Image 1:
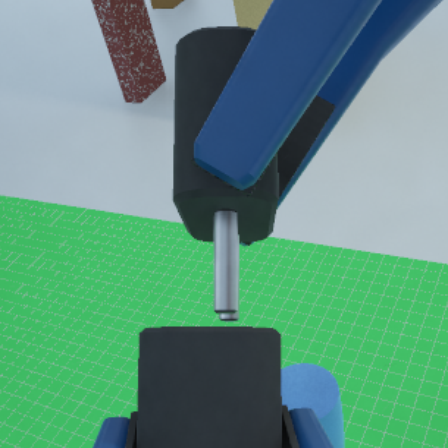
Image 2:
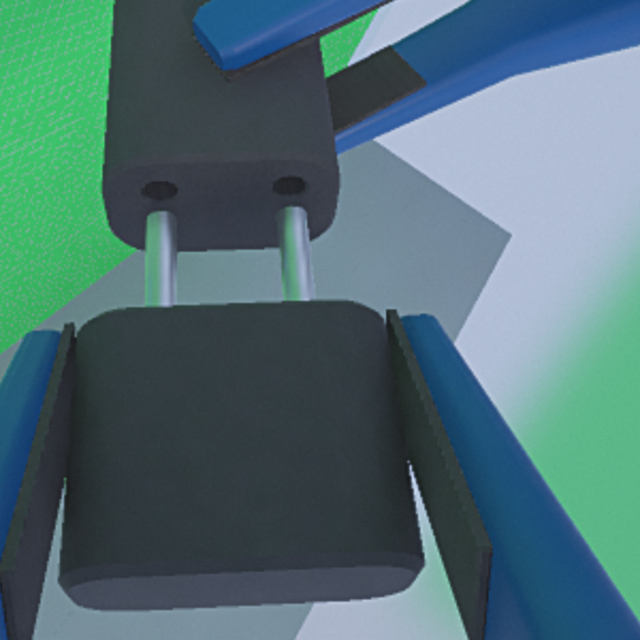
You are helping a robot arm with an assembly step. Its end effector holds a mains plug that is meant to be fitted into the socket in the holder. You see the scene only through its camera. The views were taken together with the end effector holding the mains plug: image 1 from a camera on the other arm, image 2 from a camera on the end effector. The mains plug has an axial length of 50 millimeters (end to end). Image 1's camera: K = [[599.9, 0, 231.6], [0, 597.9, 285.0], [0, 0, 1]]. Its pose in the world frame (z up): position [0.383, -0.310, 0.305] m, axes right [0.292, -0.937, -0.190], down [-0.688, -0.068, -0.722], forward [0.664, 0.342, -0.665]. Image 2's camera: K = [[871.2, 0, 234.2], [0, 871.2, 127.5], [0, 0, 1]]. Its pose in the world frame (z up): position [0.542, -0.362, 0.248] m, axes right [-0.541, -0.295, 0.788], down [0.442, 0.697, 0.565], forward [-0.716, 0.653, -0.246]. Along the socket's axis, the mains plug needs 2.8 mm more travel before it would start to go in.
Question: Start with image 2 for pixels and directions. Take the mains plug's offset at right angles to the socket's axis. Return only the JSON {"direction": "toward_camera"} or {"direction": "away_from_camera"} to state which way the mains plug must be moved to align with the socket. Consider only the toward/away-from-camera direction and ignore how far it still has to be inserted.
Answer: {"direction": "toward_camera"}

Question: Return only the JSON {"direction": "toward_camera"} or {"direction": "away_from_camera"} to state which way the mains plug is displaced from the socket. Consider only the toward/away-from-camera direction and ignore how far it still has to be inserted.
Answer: {"direction": "away_from_camera"}

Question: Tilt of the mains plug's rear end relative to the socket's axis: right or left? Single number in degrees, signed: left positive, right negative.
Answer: 0

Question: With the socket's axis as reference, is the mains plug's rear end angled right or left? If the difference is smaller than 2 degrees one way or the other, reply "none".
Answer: none
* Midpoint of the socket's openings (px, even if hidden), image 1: (238, 332)
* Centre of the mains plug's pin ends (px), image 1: (227, 317)
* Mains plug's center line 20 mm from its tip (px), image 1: (227, 218)
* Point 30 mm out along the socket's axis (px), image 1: (238, 183)
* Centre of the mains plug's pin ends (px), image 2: (226, 214)
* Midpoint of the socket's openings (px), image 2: (225, 190)
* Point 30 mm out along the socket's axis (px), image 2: (233, 386)
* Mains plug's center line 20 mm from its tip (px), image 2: (231, 340)
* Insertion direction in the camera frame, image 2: [-0.04, -0.77, 0.63]
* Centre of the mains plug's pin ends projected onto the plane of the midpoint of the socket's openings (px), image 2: (225, 198)
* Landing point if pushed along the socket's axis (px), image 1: (227, 332)

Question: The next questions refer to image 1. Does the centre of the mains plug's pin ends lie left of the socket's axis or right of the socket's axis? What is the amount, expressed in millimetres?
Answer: 2 mm left

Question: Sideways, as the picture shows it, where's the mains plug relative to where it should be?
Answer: Too far left
